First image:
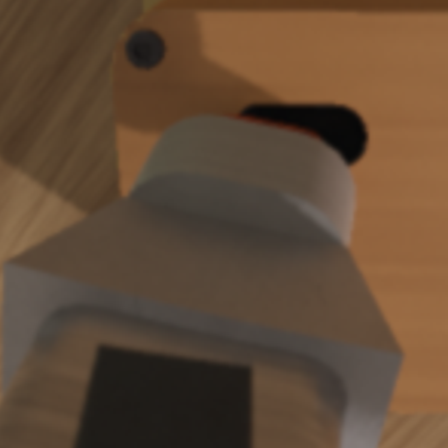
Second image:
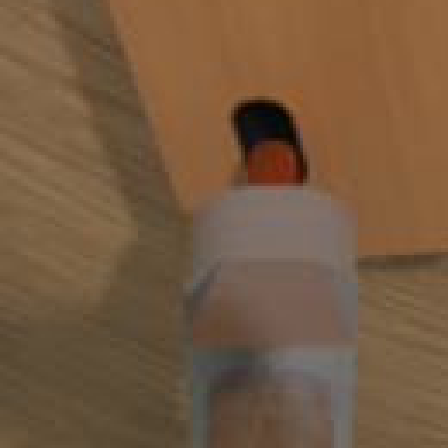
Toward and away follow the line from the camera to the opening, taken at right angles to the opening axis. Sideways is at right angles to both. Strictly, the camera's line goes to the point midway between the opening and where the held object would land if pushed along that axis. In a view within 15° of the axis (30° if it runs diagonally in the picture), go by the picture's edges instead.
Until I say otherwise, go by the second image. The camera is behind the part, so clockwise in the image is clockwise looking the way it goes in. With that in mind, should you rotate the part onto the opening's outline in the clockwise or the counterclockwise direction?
Rotate it in the counterclockwise direction.
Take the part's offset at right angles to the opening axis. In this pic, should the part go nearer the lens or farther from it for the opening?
Nearer
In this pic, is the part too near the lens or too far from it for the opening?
Too far
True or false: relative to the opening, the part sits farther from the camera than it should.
True
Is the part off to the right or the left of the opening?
It's off to the right.
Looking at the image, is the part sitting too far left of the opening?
No
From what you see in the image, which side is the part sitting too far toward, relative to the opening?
The right
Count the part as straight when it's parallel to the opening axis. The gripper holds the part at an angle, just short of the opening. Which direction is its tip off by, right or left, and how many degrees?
Left, 8 degrees
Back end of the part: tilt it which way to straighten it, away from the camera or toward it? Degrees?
Away from the camera, 3°
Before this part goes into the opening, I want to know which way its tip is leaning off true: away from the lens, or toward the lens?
Away from the lens
